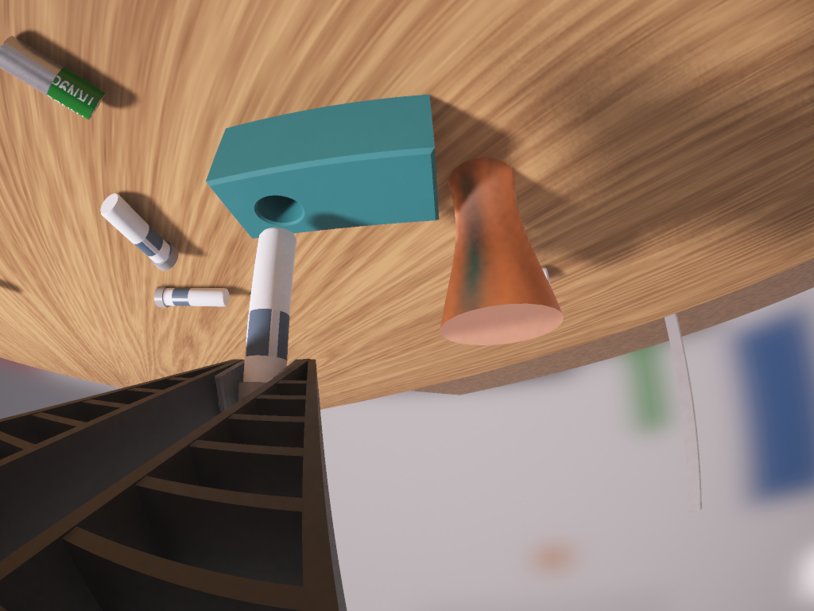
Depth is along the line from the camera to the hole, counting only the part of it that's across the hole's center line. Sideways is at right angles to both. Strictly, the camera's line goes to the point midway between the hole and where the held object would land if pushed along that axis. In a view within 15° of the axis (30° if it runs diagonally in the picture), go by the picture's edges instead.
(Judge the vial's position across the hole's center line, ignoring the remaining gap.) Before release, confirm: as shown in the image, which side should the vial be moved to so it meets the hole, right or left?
Left

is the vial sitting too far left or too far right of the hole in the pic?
too far right

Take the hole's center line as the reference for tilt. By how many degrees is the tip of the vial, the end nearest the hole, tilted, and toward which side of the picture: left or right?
1.5° to the left

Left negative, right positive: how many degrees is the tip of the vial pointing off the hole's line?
-1.5°

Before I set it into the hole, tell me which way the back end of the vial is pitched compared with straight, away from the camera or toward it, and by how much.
Away from the camera by 1.9°

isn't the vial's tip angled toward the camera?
yes

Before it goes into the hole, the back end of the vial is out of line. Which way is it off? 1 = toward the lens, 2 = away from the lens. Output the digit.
2
